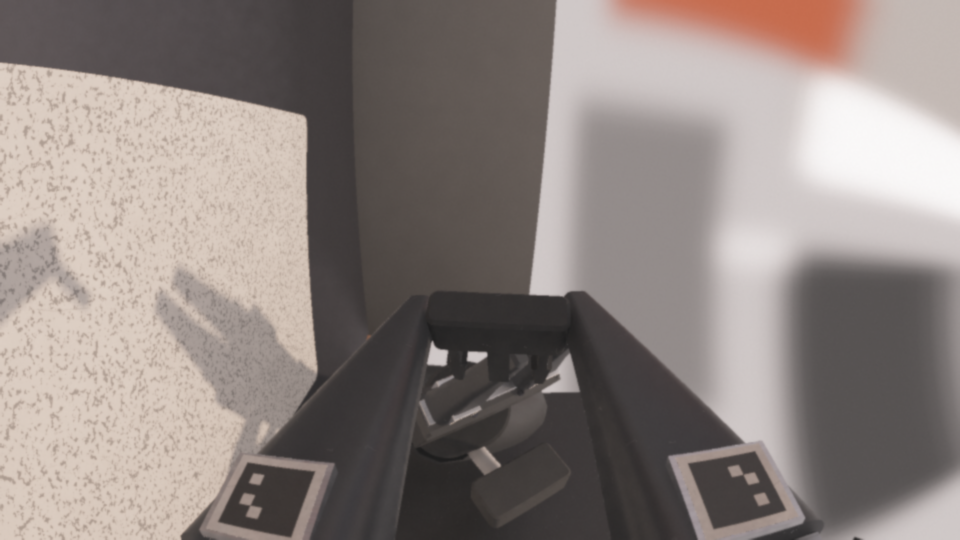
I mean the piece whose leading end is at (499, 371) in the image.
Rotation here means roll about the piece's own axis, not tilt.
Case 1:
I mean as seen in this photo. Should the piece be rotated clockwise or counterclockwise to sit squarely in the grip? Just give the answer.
Counterclockwise
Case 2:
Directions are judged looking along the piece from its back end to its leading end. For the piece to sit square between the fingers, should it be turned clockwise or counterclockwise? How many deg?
5° counterclockwise
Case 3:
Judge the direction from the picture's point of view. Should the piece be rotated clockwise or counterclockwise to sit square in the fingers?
Counterclockwise
